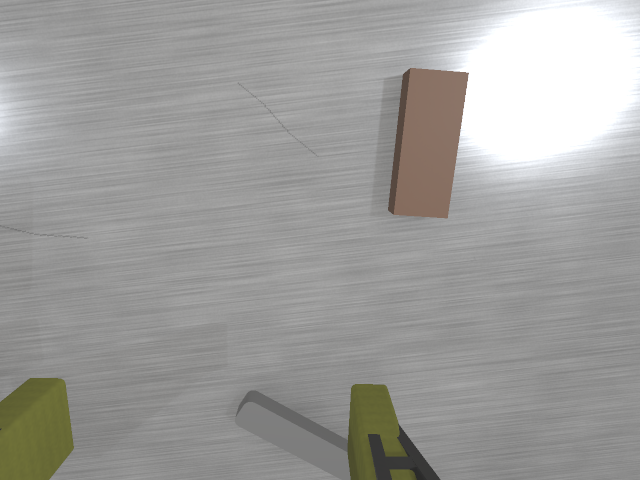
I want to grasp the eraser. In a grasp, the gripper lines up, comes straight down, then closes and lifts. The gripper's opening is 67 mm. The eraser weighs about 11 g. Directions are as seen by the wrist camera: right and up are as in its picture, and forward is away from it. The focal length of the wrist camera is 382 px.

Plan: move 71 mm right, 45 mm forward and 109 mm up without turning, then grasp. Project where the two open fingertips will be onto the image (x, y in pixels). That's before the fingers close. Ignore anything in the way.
[349, 51] and [534, 59]

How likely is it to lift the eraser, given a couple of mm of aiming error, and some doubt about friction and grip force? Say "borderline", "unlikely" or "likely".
borderline
